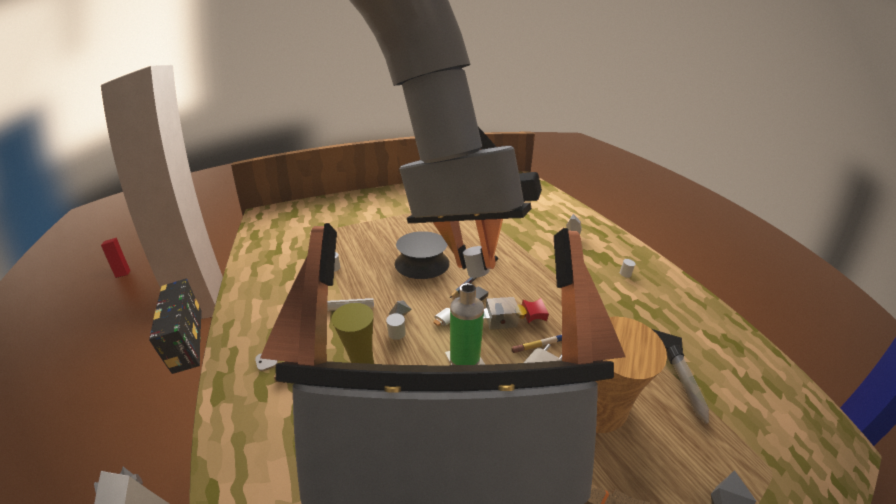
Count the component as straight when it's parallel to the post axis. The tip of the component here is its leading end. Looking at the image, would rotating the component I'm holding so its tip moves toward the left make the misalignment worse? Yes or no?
No

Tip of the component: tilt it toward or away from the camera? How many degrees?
Away, 5.7°

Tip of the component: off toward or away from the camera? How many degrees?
Toward, 5.7°

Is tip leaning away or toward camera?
toward

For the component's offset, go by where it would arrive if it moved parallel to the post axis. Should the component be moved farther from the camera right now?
No

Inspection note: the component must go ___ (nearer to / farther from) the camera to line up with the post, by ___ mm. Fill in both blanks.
Nearer to, 11.9 mm

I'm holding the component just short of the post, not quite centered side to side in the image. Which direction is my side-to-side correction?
Leftward.

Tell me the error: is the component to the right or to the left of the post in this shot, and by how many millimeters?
To the right, 9.0 millimeters

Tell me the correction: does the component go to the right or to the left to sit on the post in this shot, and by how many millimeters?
To the left, 9.0 millimeters
